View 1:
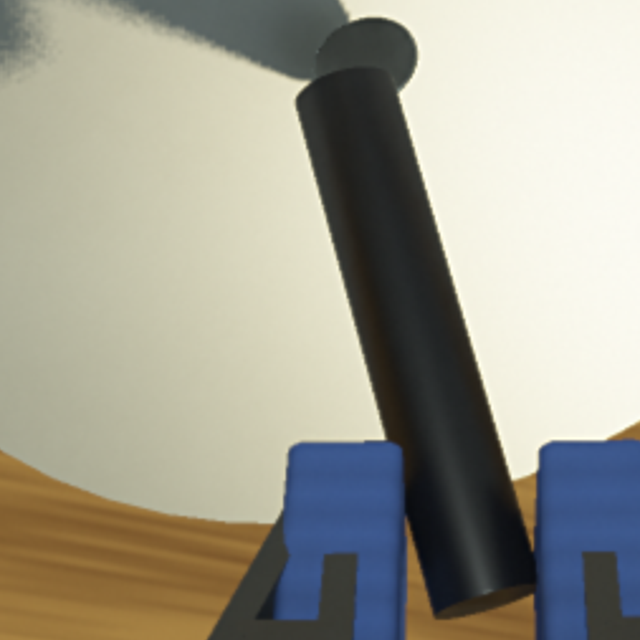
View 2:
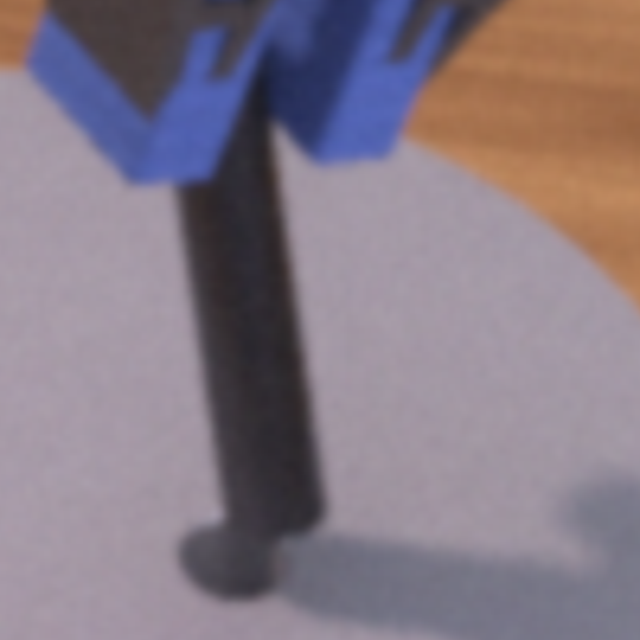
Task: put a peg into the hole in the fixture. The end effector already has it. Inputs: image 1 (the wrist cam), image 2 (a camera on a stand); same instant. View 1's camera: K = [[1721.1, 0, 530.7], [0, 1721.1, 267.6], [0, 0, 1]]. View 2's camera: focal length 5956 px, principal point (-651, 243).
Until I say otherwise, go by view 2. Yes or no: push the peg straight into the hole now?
No. Swing the peg's tail end 16 degrees right and 23 degrees closer to the camera, pivoting on its tip. Move the peg 2.3 mm left and 1.2 mm closer to the camera. Then guide it straight in.
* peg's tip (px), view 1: (344, 92)
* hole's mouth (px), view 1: (366, 63)
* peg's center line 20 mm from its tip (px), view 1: (420, 360)
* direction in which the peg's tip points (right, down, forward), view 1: [-0.28, -0.91, 0.32]
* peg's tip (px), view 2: (276, 516)
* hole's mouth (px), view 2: (234, 558)
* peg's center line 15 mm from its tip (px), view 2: (247, 316)
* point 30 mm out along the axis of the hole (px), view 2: (283, 263)
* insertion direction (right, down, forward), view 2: [0.01, 0.67, 0.74]
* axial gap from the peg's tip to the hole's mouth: 3.7 mm
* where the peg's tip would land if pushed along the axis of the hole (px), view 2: (270, 551)
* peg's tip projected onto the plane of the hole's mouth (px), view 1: (330, 63)
